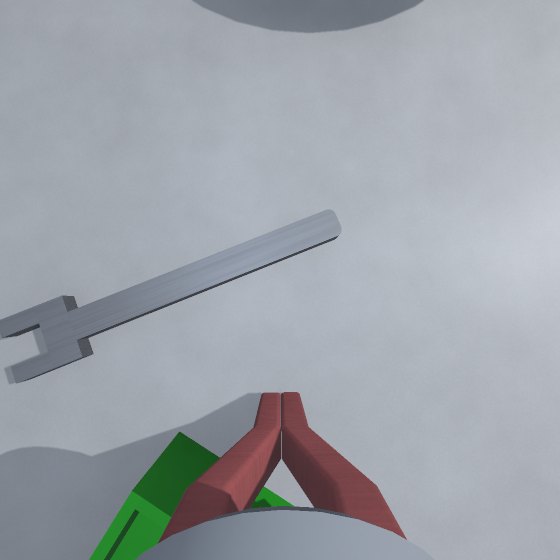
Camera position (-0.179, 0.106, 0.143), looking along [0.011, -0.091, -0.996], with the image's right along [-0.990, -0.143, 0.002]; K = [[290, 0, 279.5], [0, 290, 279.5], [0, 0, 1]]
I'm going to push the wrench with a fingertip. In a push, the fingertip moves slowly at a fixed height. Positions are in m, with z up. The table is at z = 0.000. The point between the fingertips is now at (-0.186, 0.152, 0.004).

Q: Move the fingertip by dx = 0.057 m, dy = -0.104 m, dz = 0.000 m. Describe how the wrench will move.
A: It slides, and turns counterclockwise by about 40° (seen from above).

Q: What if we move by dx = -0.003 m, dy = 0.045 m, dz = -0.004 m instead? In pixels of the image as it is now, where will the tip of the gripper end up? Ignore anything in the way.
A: (272, 507)

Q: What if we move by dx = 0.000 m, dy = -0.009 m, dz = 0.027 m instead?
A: (284, 408)
